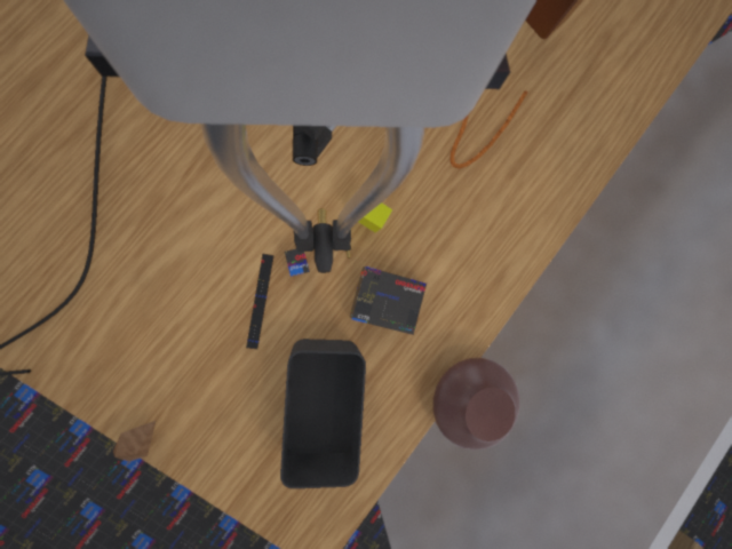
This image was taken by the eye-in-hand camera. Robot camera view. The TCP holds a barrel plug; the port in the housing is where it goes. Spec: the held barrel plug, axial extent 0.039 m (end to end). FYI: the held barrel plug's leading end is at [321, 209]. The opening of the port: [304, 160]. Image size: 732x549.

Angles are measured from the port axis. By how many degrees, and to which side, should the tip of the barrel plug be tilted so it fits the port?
2.9° to the right
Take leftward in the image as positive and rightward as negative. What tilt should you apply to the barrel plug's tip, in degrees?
-2.9°
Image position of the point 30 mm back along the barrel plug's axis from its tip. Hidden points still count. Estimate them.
[323, 256]
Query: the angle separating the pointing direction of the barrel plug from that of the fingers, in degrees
94.2 degrees
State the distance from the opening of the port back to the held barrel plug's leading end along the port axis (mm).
26 mm
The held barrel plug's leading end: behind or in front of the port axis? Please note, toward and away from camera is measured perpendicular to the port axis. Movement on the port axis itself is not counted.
Behind
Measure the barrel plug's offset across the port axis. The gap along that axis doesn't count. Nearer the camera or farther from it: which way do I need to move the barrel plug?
Nearer the camera.
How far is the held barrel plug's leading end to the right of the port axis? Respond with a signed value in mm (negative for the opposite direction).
11
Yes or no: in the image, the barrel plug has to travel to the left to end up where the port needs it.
Yes
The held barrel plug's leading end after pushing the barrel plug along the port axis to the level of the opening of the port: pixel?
[322, 168]
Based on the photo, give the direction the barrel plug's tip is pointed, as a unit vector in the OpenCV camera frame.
[-0.06, -0.98, 0.17]
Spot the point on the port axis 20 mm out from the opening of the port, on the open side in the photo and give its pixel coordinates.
[304, 194]
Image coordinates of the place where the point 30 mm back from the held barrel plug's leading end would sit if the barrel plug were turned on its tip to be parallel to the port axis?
[320, 257]
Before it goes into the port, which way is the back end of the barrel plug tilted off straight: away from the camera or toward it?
The back end is tilted 7.9° toward the camera.
